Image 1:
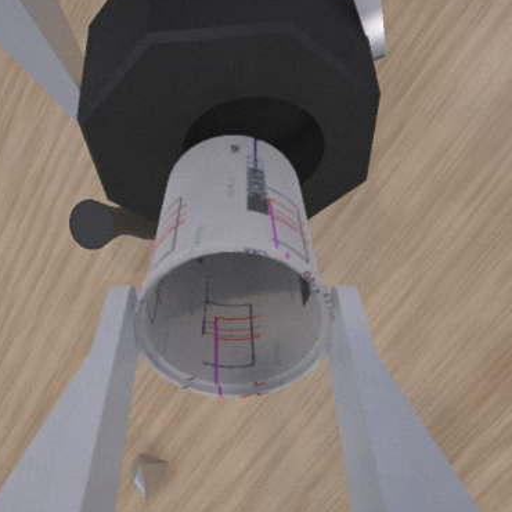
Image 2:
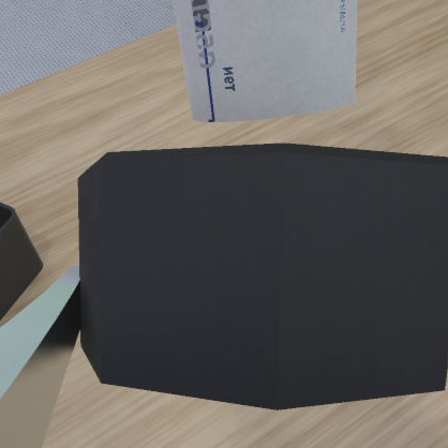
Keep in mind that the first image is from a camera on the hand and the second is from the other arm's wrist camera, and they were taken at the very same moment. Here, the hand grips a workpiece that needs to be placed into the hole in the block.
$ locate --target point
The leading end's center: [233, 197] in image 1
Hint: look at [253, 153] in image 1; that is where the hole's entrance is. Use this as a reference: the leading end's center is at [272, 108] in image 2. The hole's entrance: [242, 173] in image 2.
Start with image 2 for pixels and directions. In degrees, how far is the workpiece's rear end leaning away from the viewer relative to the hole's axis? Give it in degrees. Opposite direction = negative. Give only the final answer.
-18
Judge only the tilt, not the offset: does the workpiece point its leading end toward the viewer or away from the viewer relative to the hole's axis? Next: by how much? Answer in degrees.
Away, 18°
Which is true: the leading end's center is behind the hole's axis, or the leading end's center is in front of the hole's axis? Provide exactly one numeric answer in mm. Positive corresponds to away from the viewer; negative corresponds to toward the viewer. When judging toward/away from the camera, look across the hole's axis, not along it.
-0.8
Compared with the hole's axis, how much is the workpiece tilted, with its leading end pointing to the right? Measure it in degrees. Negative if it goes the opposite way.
6
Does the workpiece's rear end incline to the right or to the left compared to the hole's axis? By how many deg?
Left, 6°
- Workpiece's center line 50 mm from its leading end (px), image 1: [233, 322]
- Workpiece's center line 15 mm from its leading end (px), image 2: [266, 33]
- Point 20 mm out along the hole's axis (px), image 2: [243, 81]
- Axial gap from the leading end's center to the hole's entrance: 14.0 mm
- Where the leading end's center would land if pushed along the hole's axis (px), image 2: [270, 173]
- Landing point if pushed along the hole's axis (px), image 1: [231, 158]
